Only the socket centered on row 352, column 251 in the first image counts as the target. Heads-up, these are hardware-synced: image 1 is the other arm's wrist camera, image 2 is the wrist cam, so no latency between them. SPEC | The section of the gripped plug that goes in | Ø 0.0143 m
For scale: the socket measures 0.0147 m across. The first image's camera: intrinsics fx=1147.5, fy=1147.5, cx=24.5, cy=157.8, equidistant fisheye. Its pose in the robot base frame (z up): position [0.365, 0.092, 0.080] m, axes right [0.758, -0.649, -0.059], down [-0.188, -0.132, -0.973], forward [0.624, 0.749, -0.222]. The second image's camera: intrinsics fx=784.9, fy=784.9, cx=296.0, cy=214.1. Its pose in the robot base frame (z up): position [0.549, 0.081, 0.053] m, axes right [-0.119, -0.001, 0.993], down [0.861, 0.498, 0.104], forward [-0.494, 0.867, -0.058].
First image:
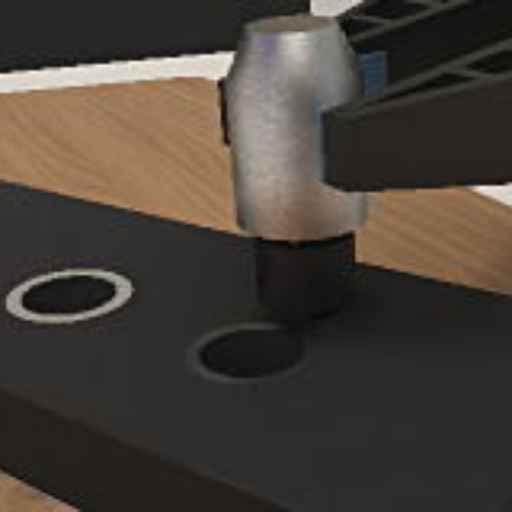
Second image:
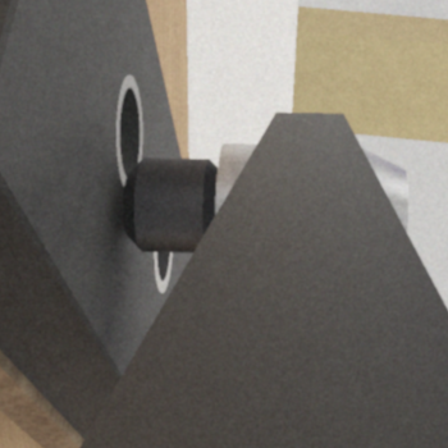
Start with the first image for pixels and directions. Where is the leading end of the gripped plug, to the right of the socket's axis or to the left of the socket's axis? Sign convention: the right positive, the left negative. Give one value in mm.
8
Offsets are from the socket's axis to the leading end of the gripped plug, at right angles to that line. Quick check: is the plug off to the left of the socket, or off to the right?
It's off to the right.
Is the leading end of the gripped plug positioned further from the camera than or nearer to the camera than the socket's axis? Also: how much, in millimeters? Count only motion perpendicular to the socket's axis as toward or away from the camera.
further, 10 mm
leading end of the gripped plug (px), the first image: (307, 306)
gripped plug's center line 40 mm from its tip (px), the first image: (291, 32)
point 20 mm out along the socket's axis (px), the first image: (242, 216)
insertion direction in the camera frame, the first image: [0.13, 0.95, 0.28]
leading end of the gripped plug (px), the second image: (130, 204)
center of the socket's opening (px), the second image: (130, 134)
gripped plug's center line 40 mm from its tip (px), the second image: (395, 209)
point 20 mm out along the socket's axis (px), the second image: (255, 136)
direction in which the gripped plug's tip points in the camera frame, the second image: [-1.00, -0.02, 0.01]
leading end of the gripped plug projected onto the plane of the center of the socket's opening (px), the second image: (118, 204)
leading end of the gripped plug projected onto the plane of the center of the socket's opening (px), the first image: (307, 317)
